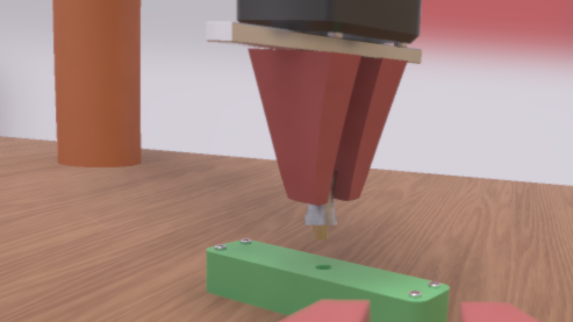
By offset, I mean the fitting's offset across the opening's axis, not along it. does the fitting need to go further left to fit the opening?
no
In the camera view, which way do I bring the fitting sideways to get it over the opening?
To the right
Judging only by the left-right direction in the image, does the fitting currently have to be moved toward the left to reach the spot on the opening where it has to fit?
No
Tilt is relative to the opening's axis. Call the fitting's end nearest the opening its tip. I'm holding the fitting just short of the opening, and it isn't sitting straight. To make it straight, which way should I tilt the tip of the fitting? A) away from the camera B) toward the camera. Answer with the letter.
A
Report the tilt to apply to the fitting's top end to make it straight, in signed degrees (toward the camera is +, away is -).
+11.6°
